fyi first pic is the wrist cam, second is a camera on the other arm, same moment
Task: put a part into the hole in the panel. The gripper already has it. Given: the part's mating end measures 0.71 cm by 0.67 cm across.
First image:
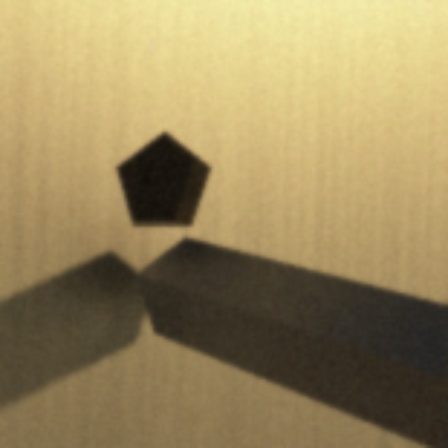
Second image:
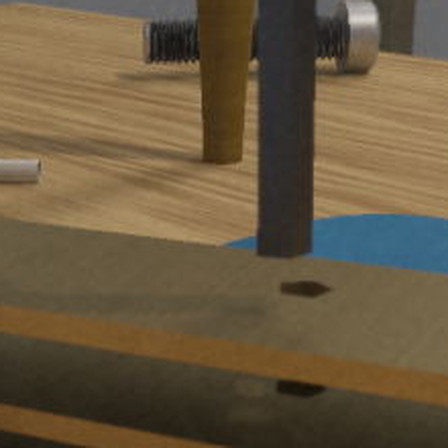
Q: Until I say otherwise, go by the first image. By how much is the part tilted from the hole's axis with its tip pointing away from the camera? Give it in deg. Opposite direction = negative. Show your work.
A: Tip at (184, 289)
30 mm back along its center line: (356, 347)
If it were straight, that would be at (377, 366)
The difference has a component of 25.8 px nearer to the camera
At about 16.33 px/mm, that's 25.8 / 16.33 = 1.6 mm
Its rear end leans asin(1.6 / 30) = 3° that way, so its tip points further from the camera
=> 3

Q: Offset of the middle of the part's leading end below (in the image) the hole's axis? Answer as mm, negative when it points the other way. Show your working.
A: Tip at (184, 289), hole at (163, 183)
Gap along the axis ≈ 6.7 mm
Pushed straight in, it lands at (151, 276)
Its miss has a component of 92.2 px toward the bottom of the picture
Scale that way ≈ 13.76 px/mm
Offset = 92.2 / 13.76 = 6.7 mm
=> 6.7

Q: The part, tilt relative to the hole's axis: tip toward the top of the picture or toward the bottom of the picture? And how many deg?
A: down, 1 degree
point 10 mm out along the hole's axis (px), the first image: (215, 197)
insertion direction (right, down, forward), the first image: [-0.26, -0.03, 0.97]
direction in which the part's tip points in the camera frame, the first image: [-0.21, 0.01, 0.98]
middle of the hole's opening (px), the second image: (304, 288)
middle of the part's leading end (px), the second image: (282, 252)
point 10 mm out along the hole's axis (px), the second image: (307, 213)
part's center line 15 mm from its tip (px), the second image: (283, 131)
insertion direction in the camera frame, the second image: [0.02, 0.92, 0.40]
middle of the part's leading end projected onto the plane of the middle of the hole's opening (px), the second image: (280, 303)
